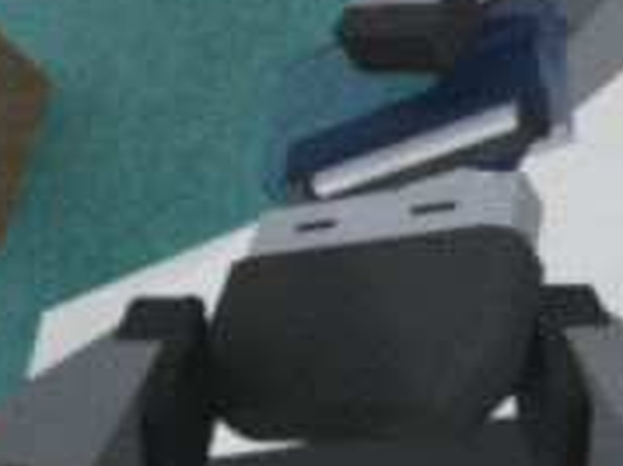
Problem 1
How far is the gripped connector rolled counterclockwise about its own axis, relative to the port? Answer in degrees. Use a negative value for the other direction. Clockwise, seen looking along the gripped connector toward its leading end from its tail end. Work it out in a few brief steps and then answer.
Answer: Across its leading end, its midline runs from (274,228) to (535,188)
Matched to the port, that would run from (276,230) to (533,185)
So it's rolled about 1° clockwise
Final answer: -1

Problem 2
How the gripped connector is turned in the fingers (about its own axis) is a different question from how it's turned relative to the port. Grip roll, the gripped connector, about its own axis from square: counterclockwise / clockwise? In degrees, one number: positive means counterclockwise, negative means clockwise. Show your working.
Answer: Across its leading end, its midline runs from (274,228) to (535,188)
Square in the fingers, that would run from (249,182) to (544,238)
So it's rolled about 29° counterclockwise
Final answer: 29

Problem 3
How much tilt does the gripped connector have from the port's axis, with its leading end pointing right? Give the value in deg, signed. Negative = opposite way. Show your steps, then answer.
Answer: Leading end at (394,210)
20 mm back along its center line: (350,365)
If it were straight, that would be at (383,361)
The difference has a component of 33.4 px left
At about 10.03 px/mm, that's 33.4 / 10.03 = 3.3 mm
Its tail end leans asin(3.3 / 20) = 9° that way, so its leading end points right
Final answer: 9

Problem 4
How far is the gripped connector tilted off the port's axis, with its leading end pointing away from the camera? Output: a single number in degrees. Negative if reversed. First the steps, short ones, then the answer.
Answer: If it were straight, the gripped connector would be seen about 49° from end-on
It's seen about 54° from end-on
Its tail end leans 54 - 49 = 5° farther from the camera, so its leading end points closer to the camera
Final answer: -5

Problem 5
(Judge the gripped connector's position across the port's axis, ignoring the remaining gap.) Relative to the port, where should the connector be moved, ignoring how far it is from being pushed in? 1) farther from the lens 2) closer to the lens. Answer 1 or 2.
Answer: 1

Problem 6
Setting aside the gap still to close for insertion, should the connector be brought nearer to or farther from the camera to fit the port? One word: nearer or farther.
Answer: farther
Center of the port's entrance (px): (409,163)
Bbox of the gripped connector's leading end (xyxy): [259, 167, 546, 244]
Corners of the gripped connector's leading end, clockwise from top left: (259,211), (523,167), (546,208), (289,244)
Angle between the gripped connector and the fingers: 35°
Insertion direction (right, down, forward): [0.06, -0.77, 0.64]
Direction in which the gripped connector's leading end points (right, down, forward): [0.22, -0.80, 0.56]
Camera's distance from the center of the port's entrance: 11.4 cm
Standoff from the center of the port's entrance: 9.9 mm
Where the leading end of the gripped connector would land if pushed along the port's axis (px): (398,147)
